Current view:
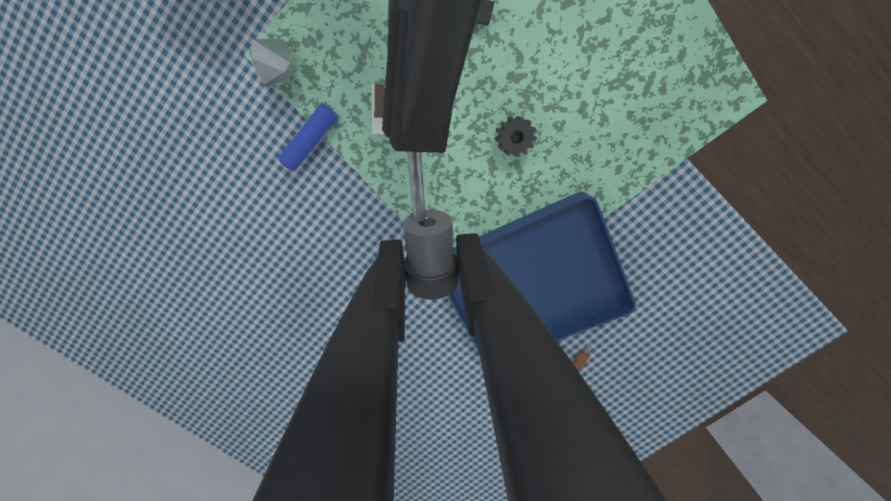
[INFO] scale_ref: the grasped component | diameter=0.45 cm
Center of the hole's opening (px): x=427, y=222
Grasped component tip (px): x=419, y=219
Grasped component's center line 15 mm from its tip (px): x=416, y=180
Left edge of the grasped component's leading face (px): x=413, y=219
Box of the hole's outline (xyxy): [419, 217, 436, 226]
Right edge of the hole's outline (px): x=436, y=221
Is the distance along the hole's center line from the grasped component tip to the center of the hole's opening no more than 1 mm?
Yes
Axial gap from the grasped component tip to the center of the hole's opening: 0.2 mm
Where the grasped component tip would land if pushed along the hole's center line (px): x=419, y=219
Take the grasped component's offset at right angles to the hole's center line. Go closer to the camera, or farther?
Closer.
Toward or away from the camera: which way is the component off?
Away from the camera
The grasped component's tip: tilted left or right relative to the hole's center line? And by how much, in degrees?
1° left
